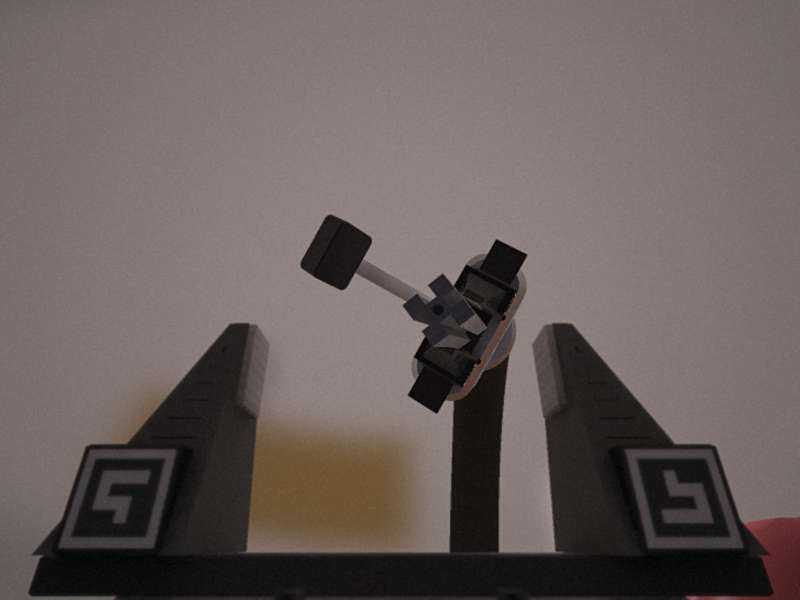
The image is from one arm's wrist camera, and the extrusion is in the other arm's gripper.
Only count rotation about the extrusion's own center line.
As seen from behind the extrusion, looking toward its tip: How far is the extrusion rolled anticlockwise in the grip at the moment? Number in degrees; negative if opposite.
23
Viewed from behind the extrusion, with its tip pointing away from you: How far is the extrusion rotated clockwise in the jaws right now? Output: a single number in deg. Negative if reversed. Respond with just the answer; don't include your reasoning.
-23
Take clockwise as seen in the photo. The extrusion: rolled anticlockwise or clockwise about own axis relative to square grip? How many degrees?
clockwise, 23°
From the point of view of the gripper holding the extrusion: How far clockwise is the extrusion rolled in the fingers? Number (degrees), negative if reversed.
-23
